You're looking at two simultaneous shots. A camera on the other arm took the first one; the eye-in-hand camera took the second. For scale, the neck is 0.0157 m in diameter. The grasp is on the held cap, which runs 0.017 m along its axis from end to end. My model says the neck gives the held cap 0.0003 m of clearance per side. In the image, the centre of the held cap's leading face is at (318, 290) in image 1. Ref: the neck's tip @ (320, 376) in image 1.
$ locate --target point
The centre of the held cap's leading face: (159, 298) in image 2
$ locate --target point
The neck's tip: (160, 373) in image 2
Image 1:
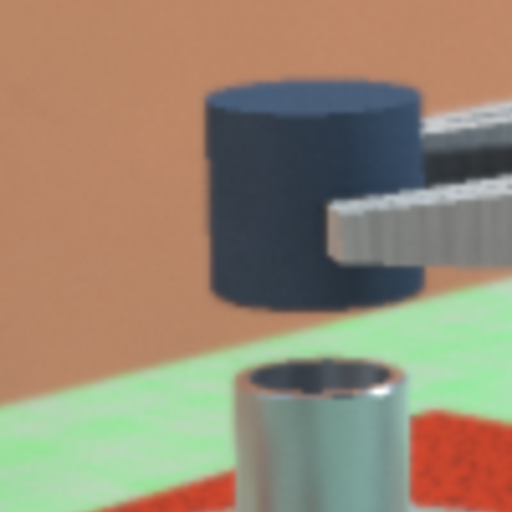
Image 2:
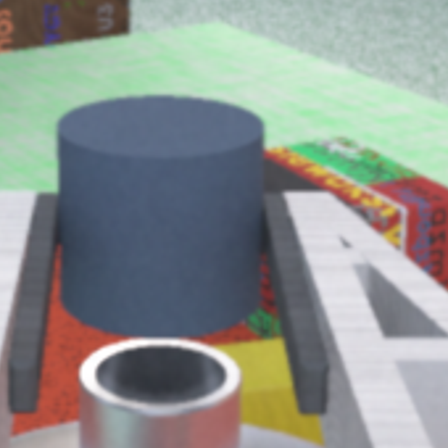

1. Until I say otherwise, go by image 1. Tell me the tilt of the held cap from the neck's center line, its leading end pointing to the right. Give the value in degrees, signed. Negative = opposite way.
0
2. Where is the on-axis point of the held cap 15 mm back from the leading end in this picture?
(313, 120)
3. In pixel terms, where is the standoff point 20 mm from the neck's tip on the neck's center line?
(314, 152)
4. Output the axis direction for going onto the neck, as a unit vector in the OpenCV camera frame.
[0.01, 0.96, 0.28]
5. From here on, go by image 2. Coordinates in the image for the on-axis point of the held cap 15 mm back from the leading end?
(160, 146)
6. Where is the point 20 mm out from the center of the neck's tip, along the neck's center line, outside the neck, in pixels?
(162, 175)
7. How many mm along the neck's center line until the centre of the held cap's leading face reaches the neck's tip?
8 mm
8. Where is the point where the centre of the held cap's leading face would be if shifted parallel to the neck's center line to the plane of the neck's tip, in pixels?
(159, 373)
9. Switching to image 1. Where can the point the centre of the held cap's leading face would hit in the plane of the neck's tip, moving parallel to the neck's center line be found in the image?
(320, 376)
